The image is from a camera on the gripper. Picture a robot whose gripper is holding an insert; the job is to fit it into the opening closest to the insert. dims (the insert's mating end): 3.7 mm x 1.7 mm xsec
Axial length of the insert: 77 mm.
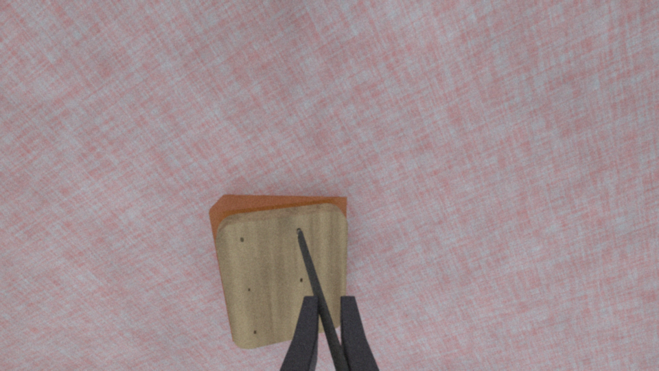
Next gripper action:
It's lined up and straight, so push it straight in.
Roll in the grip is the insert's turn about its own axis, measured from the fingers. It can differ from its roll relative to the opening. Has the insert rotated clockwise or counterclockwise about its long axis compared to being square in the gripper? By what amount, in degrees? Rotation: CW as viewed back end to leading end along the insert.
Can't tell exactly from this view: somewhere between 35 deg clockwise and 4 deg counterclockwise. A closer look or another angle would help.
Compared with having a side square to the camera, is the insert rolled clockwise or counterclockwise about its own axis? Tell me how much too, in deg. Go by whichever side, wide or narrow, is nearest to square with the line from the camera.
Unclear from this view: probably between 28 deg clockwise and 11 deg counterclockwise. A closer look or another angle would help.
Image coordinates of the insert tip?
(299, 232)
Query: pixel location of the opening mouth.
(299, 231)
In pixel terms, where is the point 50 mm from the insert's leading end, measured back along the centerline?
(321, 305)
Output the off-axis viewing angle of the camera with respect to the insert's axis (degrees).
33 deg
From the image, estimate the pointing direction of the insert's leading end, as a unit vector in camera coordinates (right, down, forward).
[-0.26, -0.37, 0.89]
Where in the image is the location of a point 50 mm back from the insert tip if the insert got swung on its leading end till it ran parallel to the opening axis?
(321, 305)
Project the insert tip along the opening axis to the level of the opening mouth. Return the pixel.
(298, 231)
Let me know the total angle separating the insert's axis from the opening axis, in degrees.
0 deg
